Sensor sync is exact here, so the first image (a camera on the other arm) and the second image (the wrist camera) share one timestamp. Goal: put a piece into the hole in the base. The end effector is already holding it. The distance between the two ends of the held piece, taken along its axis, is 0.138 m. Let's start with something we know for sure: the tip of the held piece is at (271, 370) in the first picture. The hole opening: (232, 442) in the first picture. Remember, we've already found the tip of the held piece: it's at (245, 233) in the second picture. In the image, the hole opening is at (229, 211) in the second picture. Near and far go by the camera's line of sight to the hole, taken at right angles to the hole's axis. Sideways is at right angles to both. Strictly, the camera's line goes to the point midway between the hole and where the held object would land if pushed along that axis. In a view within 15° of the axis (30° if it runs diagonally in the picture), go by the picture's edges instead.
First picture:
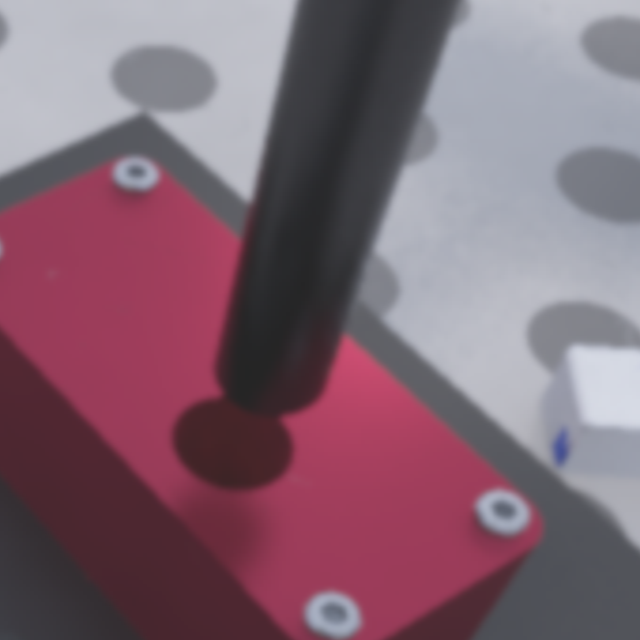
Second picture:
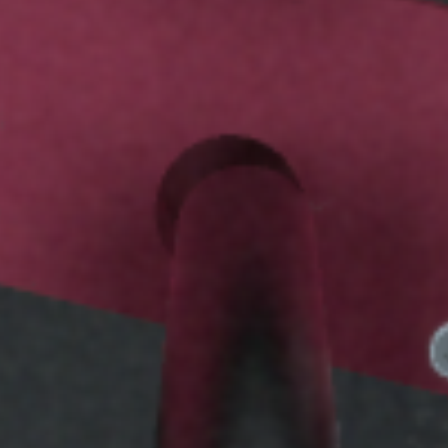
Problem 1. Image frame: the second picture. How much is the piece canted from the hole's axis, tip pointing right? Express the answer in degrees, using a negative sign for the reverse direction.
-1
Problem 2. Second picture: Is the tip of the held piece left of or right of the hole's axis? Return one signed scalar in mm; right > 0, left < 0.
+2
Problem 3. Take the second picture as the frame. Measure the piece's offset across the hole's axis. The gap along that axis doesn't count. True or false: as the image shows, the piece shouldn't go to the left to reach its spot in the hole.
False
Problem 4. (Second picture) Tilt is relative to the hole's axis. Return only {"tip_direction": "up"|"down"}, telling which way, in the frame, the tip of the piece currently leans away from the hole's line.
{"tip_direction": "up"}
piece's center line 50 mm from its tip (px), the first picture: (363, 47)
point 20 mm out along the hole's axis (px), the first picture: (267, 338)
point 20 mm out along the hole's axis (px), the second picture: (226, 237)
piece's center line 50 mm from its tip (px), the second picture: (246, 391)
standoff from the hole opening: 16 mm
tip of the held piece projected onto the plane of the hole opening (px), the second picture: (247, 213)
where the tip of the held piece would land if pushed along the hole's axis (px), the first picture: (243, 451)
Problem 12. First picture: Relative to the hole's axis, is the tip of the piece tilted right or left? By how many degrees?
right, 2°
